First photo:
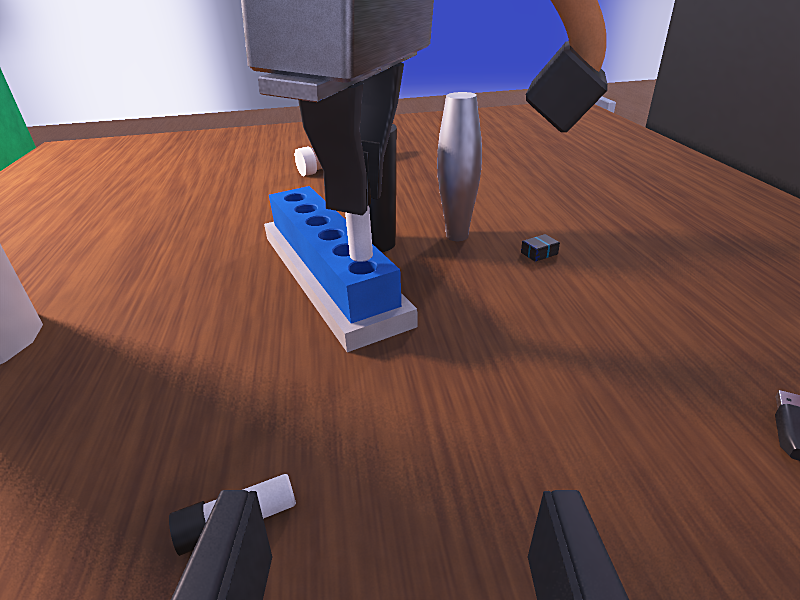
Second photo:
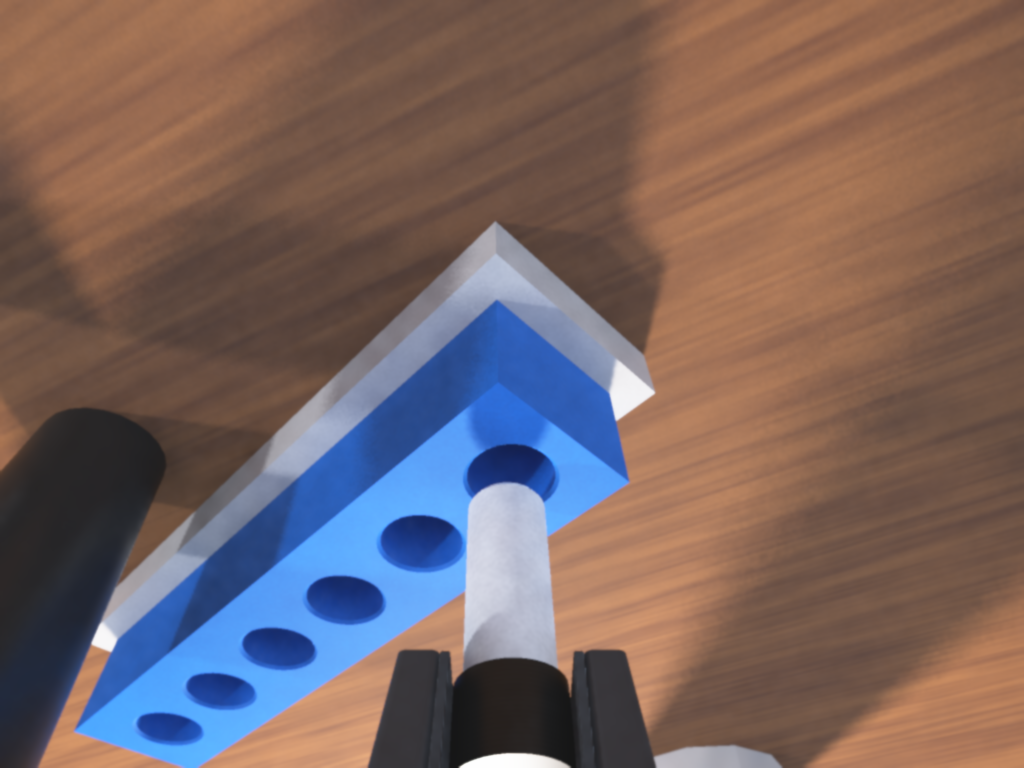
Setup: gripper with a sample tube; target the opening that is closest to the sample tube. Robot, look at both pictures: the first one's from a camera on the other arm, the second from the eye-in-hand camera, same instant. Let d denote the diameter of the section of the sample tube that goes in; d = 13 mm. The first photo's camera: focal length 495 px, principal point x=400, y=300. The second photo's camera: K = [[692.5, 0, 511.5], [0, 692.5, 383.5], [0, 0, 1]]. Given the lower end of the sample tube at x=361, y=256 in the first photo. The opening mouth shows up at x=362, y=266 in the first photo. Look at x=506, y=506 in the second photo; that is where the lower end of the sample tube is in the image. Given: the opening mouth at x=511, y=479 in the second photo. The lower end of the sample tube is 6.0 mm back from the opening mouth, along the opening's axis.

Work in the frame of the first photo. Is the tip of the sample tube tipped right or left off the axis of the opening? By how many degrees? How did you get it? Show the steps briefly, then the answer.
Tip at x=361, y=256
20 mm back along its center line: x=358, y=224
If it were straight, that would be at x=358, y=224
The difference has a component of 0.0 px right
At about 1.84 px/mm, that's 0.0 / 1.84 = 0.0 mm
Its rear end leans asin(0.0 / 20) = 0° that way
Final answer: 0 degrees

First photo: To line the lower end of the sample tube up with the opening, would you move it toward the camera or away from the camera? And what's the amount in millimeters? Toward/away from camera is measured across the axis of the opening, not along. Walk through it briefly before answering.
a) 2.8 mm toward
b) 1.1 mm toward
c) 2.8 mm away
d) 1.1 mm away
The first photo: tip at x=361, y=256, opening at x=362, y=266
The second photo: tip at x=506, y=506, opening at x=511, y=479
Let g be the gap along the axis, d the offset away from the first photo's camera, and s the offset to the right in the first photo
s ≈ -0.1 mm
In the first photo it looks 5.7 mm out along the axis: 0.87 g + 0.5 d = 5.7
In the second photo it looks -1.0 mm across the axis (right is positive): -0.93 d - 0.37 s = -1.0
Solving: g = 5.9 mm, d = 1.1 mm
Final answer: b
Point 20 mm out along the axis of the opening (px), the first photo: x=359, y=235
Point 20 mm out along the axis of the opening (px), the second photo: x=514, y=572
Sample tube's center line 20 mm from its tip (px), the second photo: x=509, y=607
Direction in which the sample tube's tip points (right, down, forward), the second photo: [-0.02, -0.61, 0.79]
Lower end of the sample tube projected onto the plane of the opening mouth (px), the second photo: x=505, y=481
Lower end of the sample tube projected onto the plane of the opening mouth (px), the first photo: x=362, y=265

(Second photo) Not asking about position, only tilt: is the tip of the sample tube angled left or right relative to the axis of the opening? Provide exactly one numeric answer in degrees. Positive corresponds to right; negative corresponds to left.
0

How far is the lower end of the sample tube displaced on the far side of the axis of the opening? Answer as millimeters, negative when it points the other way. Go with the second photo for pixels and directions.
0.5
